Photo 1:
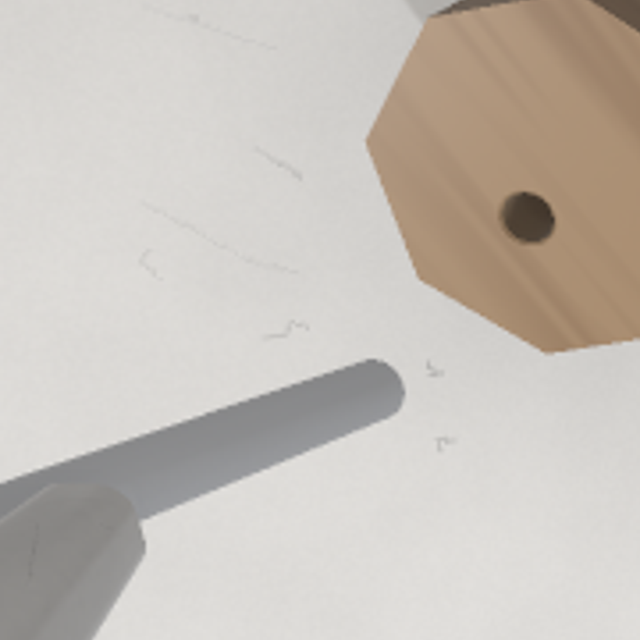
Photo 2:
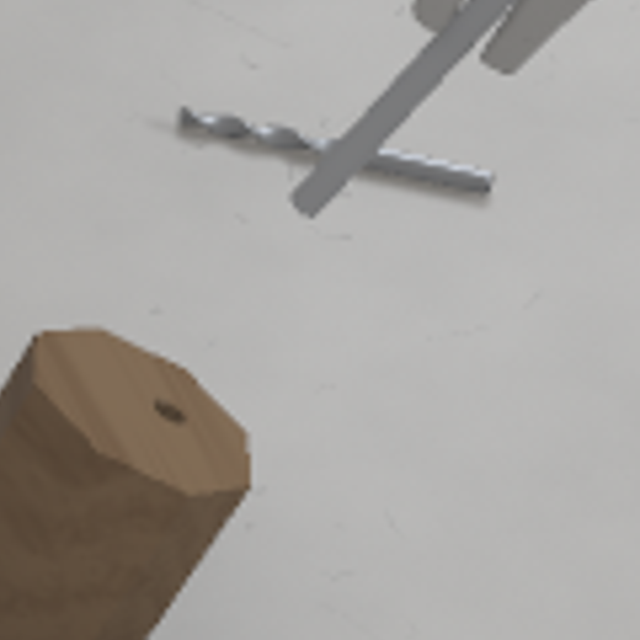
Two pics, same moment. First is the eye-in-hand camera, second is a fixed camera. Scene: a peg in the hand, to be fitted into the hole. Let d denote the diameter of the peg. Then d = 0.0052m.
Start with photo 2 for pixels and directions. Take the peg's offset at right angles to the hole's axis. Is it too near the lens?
No

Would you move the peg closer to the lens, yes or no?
Yes

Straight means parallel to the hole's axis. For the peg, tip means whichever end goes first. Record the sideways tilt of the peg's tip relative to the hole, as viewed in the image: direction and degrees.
Left, 7.8°

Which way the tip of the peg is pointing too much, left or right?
It points too much to the left.

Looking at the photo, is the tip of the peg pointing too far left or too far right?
It's pointing too far left.

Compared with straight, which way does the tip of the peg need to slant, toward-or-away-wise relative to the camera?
Toward the camera

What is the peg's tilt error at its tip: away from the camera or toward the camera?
The tip is off by 12.8° away from the camera.

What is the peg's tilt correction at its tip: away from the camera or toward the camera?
The tip needs 12.8° toward the camera.
